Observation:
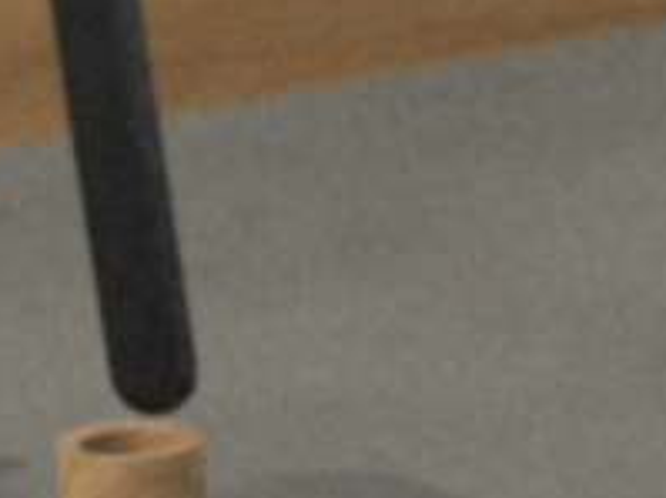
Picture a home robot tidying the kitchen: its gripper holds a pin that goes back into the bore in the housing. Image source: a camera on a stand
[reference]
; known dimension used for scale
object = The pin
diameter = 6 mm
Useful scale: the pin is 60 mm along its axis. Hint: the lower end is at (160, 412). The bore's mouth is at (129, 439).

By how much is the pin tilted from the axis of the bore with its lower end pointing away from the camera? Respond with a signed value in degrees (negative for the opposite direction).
4
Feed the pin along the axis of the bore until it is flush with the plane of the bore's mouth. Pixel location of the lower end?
(161, 429)
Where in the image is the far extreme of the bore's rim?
(128, 426)
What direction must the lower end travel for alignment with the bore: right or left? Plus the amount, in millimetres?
left, 2 mm
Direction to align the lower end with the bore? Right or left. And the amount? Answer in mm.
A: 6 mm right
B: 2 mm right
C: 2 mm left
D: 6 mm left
C
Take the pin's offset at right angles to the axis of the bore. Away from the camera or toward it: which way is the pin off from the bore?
away
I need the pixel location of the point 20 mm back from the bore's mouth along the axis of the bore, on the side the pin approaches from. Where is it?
(105, 144)
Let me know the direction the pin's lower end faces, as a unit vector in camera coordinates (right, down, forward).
[0.16, 0.98, 0.13]
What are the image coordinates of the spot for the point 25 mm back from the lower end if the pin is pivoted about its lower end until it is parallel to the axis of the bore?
(131, 44)
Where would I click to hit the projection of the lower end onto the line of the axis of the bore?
(128, 422)
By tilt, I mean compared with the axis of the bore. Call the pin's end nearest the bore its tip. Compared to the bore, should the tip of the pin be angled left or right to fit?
Left.
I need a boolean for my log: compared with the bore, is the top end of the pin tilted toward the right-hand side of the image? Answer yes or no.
no
